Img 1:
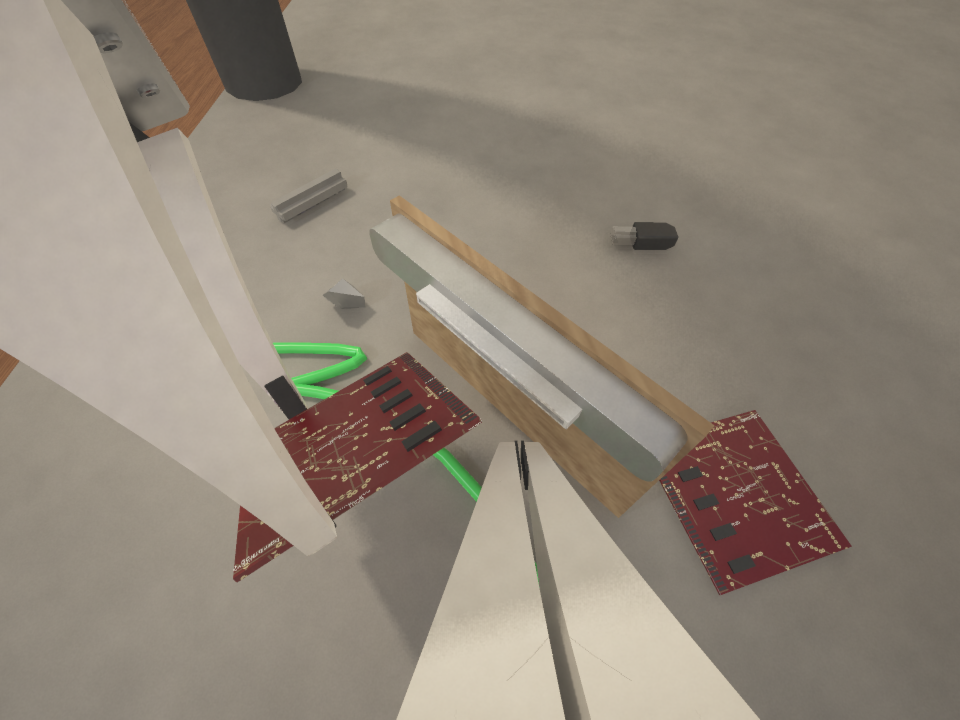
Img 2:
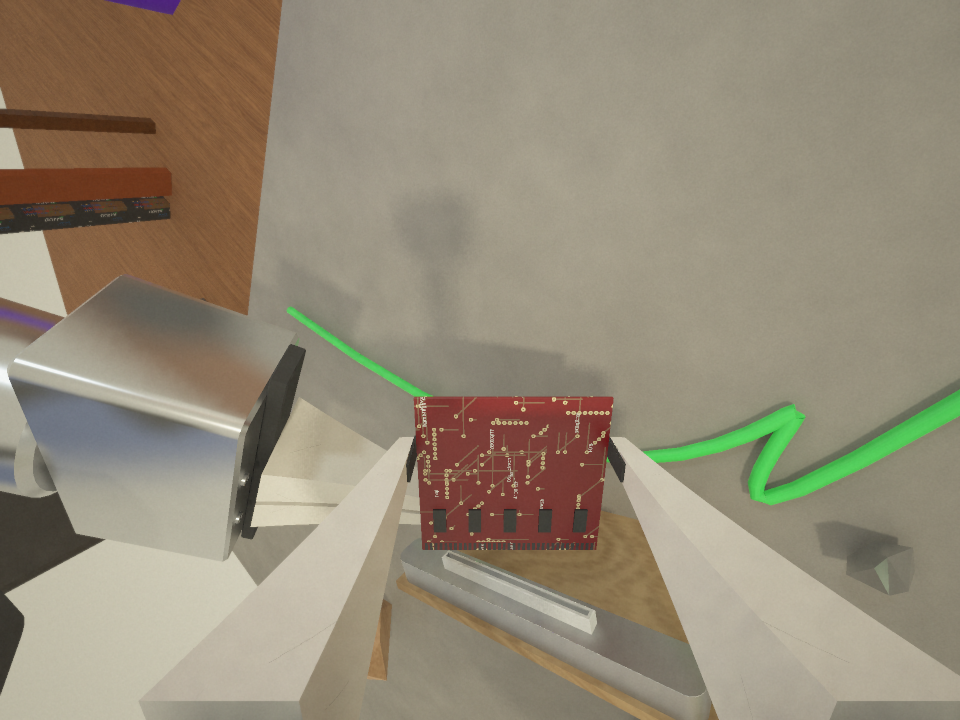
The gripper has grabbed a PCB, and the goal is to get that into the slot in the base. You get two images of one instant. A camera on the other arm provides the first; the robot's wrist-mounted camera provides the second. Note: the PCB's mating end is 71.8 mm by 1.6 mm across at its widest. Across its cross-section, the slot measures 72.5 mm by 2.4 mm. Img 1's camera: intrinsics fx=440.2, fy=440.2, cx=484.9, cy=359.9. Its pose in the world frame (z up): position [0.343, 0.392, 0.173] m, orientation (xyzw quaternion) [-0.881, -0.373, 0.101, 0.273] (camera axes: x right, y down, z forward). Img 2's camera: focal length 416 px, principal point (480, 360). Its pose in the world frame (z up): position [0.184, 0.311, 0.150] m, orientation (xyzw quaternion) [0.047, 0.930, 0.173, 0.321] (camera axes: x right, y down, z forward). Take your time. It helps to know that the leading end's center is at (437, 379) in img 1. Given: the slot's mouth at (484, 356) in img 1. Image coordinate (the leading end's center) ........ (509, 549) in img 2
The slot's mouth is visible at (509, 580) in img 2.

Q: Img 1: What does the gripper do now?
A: Tilt the PCB's tail end 7 degrees toward the bottom of the picture and 9 degrees nearer to the camera, pivoting on its leading end. Roll it 36 degrees clockwise, as seen from its tail end. Move the PCB 3.9 mm toward the bottom of the picture and 1.5 mm nearer to the camera. Then slide it straight in.
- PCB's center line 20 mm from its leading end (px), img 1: (385, 411)
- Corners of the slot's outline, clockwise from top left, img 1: (419, 299), (562, 420), (561, 423), (420, 303)
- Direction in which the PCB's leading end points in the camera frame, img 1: [0.83, -0.50, 0.25]
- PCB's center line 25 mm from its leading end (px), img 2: (510, 498)
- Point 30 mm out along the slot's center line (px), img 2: (496, 523)
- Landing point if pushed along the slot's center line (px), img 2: (516, 584)
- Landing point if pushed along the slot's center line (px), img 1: (476, 348)
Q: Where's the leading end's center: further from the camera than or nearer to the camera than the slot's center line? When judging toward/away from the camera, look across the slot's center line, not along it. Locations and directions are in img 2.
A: Nearer
